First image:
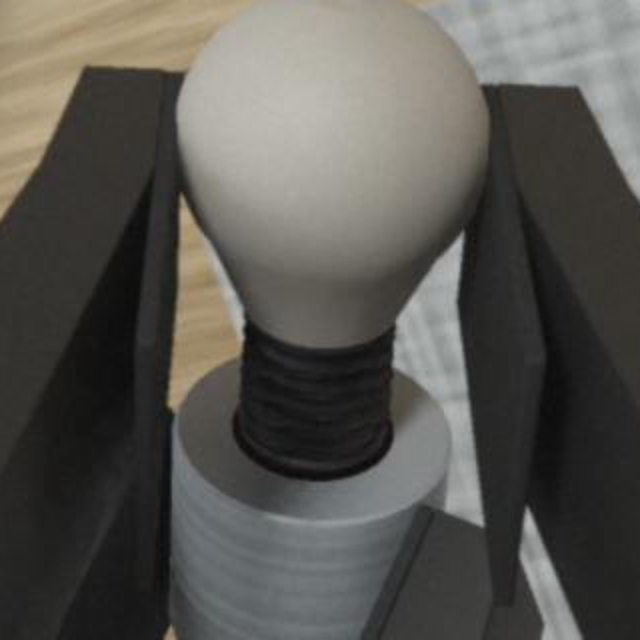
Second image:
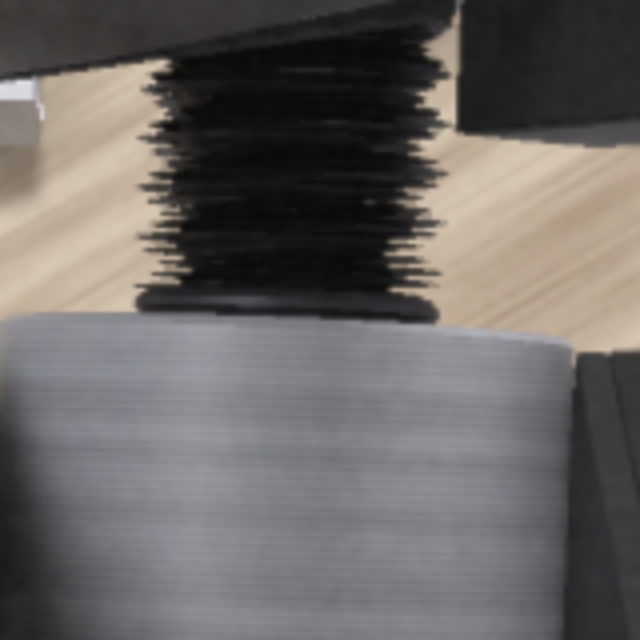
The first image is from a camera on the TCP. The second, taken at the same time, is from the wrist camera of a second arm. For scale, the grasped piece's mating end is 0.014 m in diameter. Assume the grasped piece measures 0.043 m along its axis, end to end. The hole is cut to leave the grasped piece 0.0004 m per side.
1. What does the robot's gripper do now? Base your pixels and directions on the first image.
It's lined up and straight, so guide it straight in.
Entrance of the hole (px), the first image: [312, 427]
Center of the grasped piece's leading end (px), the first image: [312, 425]
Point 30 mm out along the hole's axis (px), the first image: [331, 146]
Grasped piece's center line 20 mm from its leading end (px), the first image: [324, 242]
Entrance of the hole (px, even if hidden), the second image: [285, 328]
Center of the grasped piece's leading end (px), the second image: [286, 321]
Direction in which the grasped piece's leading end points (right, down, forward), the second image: [-0.04, 1.00, -0.03]
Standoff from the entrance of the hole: 0.3 mm
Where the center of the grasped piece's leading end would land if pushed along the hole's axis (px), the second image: [286, 328]
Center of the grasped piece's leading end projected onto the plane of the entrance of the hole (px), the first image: [312, 428]
